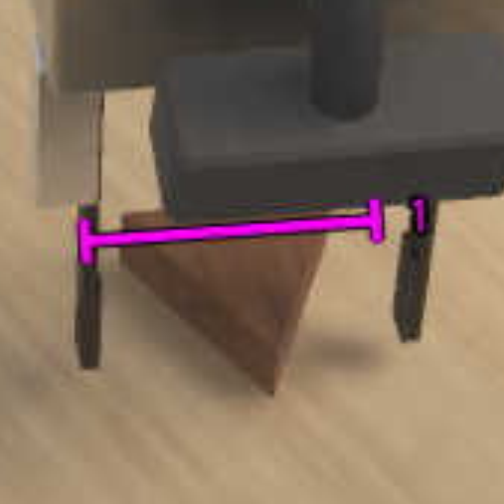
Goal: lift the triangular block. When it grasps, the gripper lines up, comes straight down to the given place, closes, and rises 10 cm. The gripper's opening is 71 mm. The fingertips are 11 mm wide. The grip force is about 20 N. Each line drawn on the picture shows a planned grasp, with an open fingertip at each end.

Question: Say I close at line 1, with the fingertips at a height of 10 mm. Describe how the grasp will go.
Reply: It's held firmly, and lifts cleanly.
